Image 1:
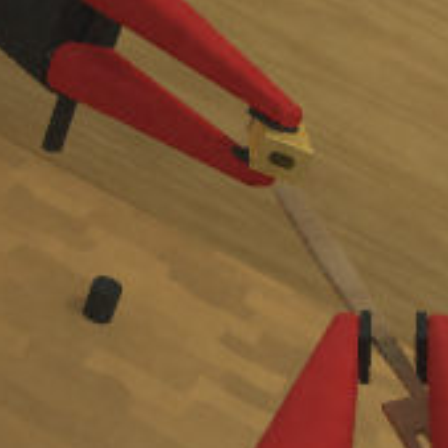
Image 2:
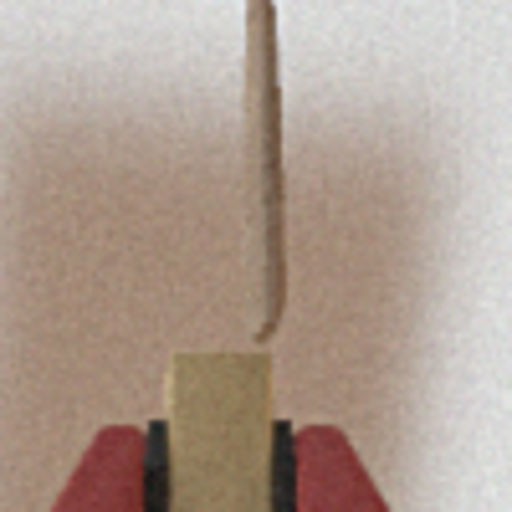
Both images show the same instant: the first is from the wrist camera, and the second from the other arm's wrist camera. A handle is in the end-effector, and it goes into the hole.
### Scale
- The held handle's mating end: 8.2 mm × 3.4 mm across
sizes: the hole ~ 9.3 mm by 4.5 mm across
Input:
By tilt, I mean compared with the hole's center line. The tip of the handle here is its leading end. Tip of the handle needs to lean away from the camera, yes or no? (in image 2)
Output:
Yes
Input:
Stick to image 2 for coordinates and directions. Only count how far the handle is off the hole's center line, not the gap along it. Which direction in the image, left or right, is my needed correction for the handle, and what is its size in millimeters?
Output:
Left, 5.9 mm
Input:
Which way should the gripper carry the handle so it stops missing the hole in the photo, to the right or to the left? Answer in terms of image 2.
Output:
It should carry it to the left.
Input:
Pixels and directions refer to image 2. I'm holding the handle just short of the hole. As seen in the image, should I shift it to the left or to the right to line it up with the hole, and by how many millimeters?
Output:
To the left, 5.9 mm
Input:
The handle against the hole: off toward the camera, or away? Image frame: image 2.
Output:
away
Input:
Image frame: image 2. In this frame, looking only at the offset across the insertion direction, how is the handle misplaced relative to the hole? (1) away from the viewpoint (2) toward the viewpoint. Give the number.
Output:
1
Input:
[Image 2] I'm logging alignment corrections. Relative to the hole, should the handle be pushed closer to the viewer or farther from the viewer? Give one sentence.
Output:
It should be pushed closer to the viewer.
